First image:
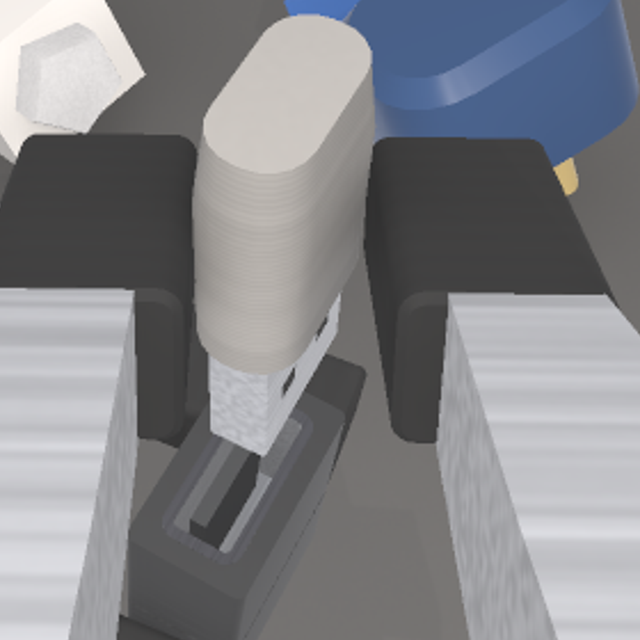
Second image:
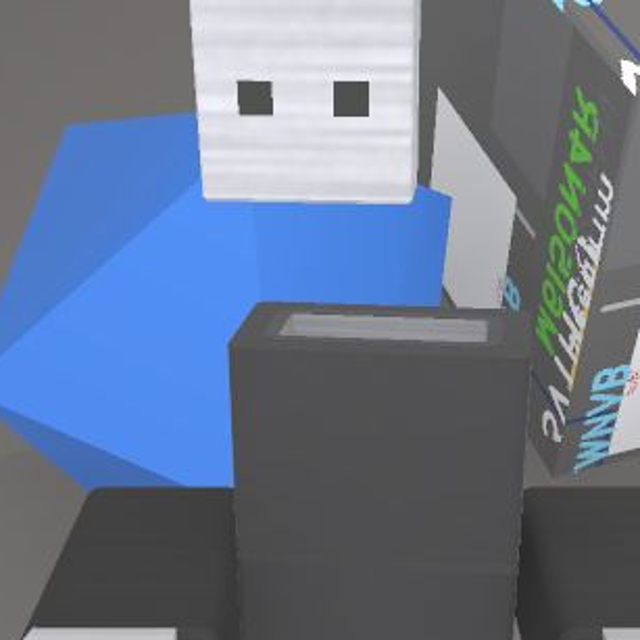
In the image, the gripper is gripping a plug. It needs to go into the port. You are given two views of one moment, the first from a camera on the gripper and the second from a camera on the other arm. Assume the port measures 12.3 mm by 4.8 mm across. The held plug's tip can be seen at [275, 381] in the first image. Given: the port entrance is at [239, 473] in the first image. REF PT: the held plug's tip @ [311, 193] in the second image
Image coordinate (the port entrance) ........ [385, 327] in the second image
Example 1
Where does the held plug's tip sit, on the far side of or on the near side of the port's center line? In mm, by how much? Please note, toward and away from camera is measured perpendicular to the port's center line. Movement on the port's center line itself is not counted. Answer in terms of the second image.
0.6 mm to the far side
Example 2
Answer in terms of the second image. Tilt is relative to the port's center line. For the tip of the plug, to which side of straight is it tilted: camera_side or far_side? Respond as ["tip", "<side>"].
["tip", "far_side"]
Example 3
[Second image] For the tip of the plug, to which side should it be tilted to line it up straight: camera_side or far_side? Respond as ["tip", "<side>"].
["tip", "camera_side"]
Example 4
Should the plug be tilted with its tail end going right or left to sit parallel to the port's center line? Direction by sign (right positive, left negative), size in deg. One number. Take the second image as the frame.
1
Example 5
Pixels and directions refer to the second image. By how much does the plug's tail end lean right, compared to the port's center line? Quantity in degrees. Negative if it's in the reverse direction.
-1
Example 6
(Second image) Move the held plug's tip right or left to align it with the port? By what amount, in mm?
4.4 mm right
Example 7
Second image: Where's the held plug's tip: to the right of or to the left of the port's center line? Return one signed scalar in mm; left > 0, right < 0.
4.4
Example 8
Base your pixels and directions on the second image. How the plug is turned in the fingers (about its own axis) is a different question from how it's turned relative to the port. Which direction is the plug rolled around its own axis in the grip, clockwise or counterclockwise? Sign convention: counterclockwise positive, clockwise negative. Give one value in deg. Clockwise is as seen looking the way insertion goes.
-27
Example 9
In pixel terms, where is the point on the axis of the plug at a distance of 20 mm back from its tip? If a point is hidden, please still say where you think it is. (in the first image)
[282, 218]
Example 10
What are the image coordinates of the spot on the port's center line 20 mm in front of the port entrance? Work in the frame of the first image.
[257, 343]
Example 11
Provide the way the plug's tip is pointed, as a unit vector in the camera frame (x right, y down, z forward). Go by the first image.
[0.00, 0.61, 0.79]
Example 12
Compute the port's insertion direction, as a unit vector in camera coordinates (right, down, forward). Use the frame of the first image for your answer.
[-0.05, 0.58, 0.81]
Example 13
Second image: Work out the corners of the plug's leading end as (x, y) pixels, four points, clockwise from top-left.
[218, 182], [417, 185], [412, 206], [201, 201]
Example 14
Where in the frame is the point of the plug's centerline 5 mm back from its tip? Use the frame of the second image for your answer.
[309, 103]
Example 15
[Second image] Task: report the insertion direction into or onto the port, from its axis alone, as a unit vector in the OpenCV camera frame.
[0.00, 0.89, 0.45]
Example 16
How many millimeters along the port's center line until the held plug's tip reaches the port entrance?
7.8 mm
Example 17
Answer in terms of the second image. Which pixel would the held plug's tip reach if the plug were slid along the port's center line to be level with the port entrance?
[313, 325]
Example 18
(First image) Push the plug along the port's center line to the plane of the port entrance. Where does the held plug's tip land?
[267, 428]
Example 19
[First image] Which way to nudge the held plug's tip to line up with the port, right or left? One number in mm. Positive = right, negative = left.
-1.6
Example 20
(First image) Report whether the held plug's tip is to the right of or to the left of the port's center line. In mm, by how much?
1.6 mm right
